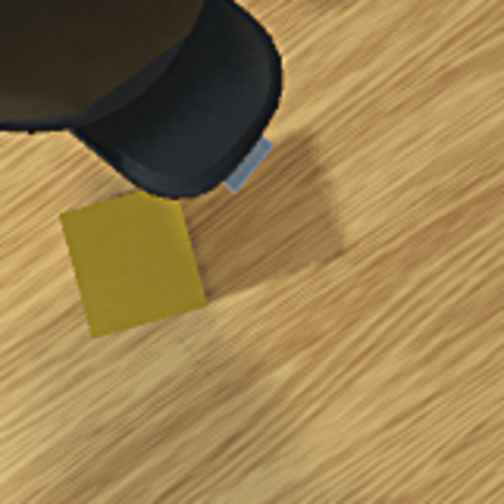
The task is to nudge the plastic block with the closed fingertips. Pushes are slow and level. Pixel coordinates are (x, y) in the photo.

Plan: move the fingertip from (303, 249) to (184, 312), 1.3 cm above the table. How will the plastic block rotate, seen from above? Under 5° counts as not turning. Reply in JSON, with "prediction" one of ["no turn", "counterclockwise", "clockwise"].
{"prediction": "clockwise"}
